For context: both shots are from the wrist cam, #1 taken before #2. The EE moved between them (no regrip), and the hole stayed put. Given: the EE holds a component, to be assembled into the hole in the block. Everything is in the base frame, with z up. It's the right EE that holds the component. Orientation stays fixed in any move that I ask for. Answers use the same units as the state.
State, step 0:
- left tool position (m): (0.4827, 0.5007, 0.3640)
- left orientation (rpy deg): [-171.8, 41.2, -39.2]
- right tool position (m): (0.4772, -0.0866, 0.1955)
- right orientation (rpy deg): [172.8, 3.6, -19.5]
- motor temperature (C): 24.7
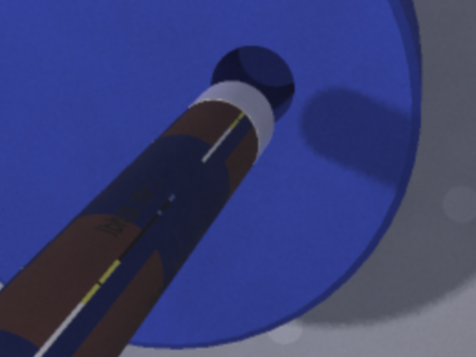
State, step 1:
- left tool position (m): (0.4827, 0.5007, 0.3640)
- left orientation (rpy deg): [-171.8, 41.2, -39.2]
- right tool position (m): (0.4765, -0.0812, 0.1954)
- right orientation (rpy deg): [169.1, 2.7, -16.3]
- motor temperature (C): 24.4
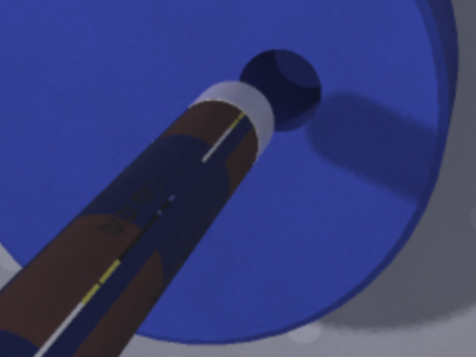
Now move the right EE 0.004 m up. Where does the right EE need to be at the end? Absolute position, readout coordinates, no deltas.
(0.4765, -0.0812, 0.1994)

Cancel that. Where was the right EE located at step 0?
(0.4772, -0.0866, 0.1955)
